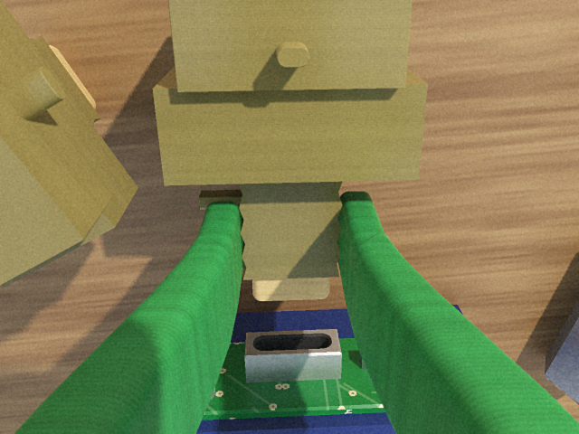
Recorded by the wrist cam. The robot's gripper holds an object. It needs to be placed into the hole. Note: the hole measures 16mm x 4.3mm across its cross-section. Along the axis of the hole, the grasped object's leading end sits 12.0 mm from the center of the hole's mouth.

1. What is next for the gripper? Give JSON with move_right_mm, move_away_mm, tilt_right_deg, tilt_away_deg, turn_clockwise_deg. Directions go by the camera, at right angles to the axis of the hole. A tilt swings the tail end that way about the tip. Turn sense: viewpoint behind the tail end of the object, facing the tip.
{"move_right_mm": 0.1, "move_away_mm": 0.0, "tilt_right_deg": 0, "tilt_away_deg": 0, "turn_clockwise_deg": 0}

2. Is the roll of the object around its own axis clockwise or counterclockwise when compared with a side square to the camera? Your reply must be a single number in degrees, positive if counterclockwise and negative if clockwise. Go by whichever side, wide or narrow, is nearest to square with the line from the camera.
2

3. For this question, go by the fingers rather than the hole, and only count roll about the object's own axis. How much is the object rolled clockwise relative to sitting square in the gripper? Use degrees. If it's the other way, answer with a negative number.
-1

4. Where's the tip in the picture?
(291, 295)

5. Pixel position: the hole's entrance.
(292, 341)

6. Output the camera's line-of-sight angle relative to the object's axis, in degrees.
56°

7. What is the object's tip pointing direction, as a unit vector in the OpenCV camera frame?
[0.01, 0.90, 0.43]

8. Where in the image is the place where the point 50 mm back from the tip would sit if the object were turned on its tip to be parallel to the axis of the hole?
(286, 41)

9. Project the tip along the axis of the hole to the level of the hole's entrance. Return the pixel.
(292, 341)
